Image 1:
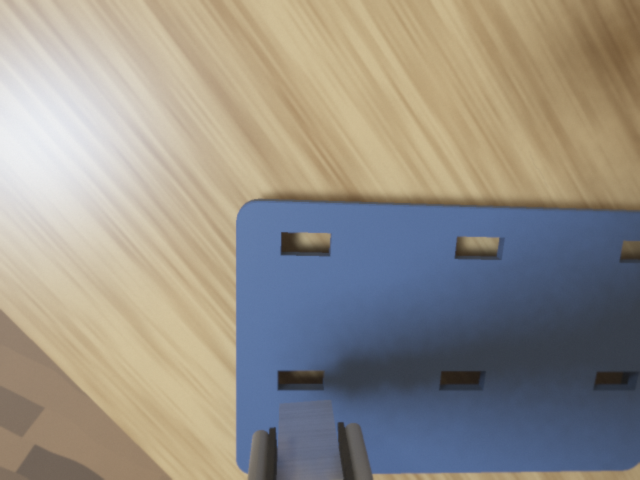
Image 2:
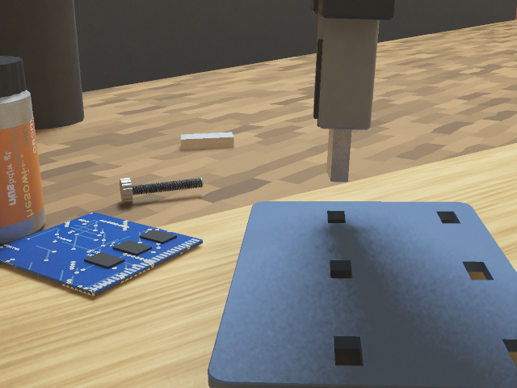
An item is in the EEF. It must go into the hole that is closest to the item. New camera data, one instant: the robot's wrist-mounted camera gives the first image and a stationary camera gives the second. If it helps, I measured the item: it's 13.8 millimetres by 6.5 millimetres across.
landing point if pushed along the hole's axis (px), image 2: (336, 217)
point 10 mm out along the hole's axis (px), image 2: (336, 191)
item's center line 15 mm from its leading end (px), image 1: (307, 445)
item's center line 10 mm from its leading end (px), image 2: (338, 151)
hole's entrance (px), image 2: (336, 216)
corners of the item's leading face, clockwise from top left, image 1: (281, 404), (329, 400), (330, 419), (282, 422)
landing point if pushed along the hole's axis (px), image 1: (303, 380)
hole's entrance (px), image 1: (300, 380)
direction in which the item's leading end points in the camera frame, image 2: [-0.03, 0.96, 0.29]
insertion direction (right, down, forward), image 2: [0.02, 0.95, 0.30]
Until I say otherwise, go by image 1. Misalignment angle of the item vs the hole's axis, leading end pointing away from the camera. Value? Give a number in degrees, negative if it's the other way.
3
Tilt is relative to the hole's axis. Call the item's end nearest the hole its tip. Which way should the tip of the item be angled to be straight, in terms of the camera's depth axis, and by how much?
Toward the camera, 3°
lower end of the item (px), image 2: (336, 177)
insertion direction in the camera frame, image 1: [-0.07, -0.26, 0.96]
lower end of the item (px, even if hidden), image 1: (305, 411)
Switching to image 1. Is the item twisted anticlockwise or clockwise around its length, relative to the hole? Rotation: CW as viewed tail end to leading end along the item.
anticlockwise
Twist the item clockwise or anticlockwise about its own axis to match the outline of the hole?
clockwise
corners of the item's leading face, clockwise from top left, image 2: (327, 172), (342, 173), (346, 182), (331, 182)
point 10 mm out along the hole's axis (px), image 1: (302, 399)
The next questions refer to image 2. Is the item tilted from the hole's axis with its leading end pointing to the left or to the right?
left
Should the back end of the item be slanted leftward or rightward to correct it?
It should be slanted leftward.
